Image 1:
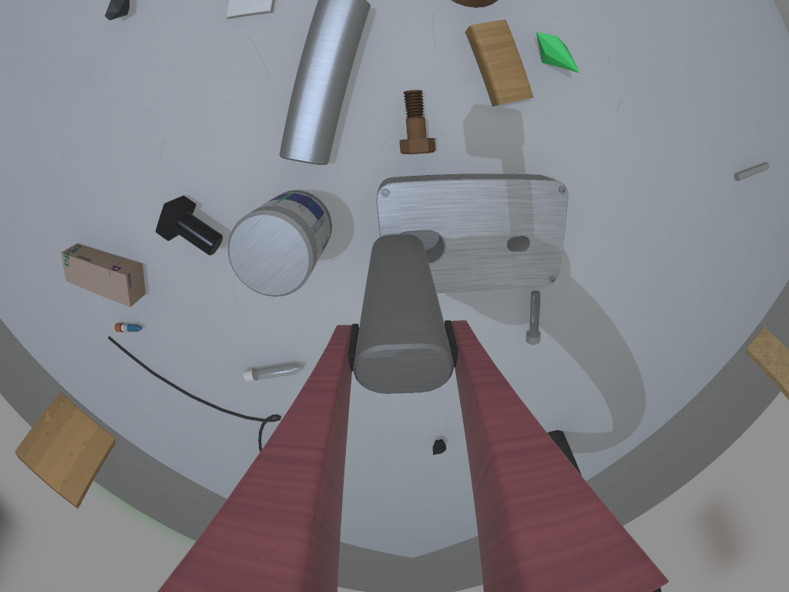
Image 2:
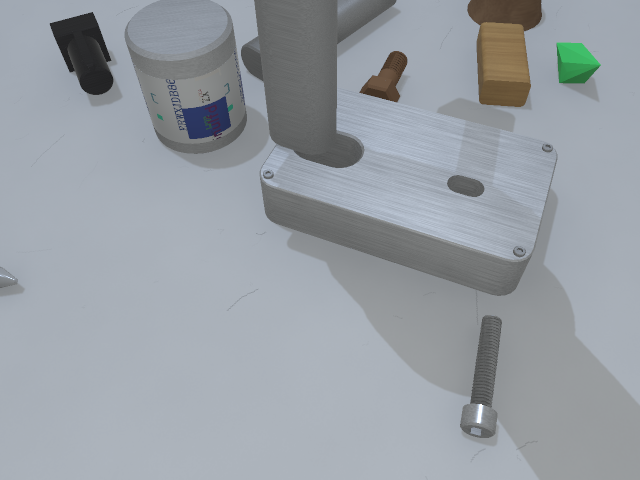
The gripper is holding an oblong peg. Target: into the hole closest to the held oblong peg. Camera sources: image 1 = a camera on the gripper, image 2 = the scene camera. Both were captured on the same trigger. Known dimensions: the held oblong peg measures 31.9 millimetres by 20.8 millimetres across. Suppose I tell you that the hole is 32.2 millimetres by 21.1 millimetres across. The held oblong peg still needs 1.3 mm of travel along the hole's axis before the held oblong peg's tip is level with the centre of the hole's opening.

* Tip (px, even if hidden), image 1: (398, 250)
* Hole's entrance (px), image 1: (418, 248)
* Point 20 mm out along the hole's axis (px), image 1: (421, 260)
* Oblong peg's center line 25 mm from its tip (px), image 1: (398, 266)
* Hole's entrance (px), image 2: (327, 146)
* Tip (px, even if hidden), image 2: (303, 136)
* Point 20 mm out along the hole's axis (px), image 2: (327, 112)
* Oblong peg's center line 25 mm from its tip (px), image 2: (300, 93)
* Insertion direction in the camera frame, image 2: [0.02, 0.60, 0.80]
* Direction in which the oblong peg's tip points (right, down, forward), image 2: [0.02, 0.60, 0.80]
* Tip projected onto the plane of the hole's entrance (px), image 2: (303, 139)
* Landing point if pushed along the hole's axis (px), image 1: (398, 249)

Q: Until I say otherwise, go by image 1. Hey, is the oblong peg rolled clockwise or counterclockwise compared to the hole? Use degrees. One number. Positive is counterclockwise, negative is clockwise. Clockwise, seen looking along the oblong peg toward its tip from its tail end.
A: -2

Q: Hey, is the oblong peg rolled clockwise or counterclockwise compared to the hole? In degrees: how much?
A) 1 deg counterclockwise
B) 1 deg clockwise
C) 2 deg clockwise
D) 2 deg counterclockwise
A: C
